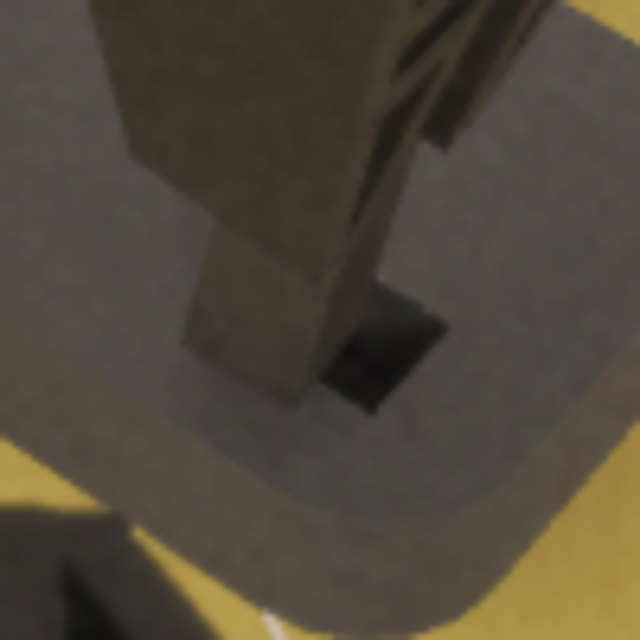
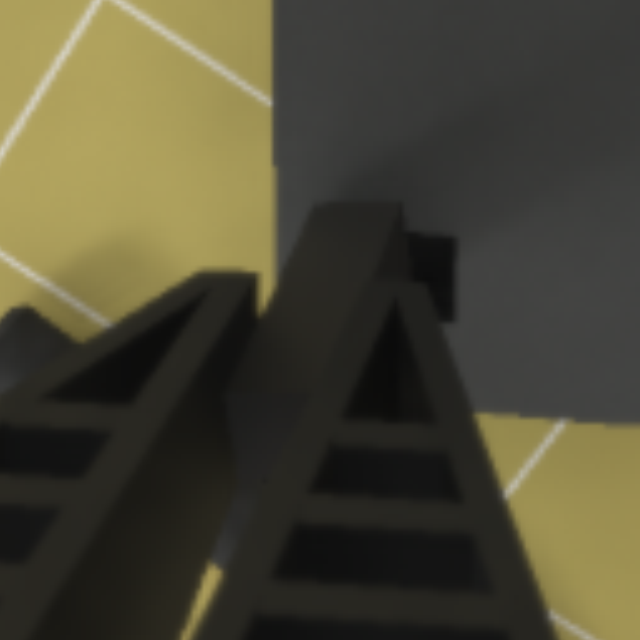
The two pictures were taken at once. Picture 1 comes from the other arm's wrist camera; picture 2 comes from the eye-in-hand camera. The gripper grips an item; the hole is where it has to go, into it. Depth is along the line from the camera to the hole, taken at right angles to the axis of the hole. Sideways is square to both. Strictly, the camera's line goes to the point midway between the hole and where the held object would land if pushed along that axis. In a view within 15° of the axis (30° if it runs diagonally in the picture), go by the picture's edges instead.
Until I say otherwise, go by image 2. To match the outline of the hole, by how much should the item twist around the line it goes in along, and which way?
Clockwise, 6°.

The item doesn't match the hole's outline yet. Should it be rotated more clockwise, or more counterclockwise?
It should be rotated more clockwise.

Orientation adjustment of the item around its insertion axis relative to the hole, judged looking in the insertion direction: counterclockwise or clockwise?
clockwise

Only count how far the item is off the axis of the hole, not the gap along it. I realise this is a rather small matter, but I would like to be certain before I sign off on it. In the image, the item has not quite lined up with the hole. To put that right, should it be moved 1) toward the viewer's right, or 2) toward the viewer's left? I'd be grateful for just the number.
1

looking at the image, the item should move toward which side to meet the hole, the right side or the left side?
the right side

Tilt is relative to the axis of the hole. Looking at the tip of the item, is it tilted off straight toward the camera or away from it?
Toward

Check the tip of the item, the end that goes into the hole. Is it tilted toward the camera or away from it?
Toward the camera

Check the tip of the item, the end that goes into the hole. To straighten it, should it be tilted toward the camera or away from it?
Away from it

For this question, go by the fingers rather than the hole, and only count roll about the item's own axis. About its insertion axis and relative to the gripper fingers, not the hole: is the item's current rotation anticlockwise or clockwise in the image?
anticlockwise

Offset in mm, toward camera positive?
1.2 mm

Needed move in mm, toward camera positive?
-1.2 mm

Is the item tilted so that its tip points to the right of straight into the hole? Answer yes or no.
no

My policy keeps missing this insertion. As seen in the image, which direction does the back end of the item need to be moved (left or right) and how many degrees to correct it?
Left, 5 degrees

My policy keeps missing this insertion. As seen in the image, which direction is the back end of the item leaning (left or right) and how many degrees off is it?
Right, 5 degrees
